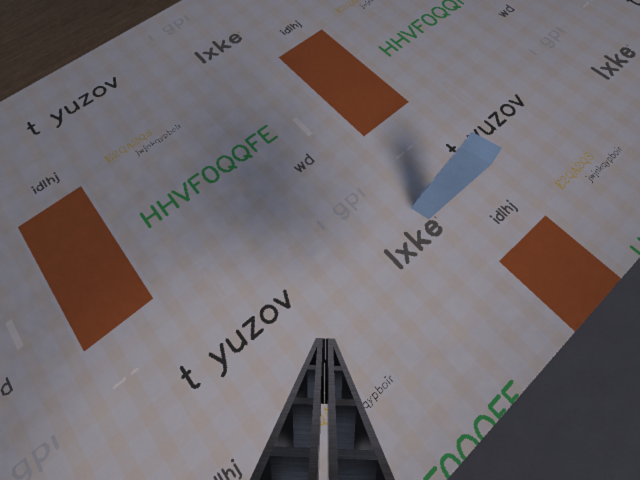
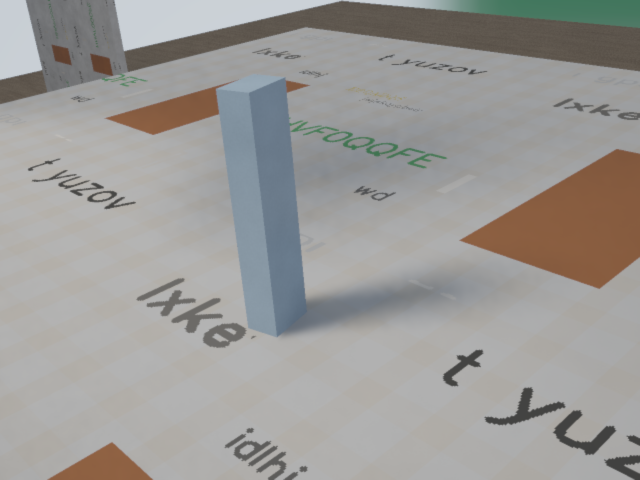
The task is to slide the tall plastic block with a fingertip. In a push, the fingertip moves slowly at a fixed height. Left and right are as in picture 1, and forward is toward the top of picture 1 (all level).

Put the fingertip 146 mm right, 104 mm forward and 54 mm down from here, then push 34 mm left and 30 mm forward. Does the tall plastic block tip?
Yes
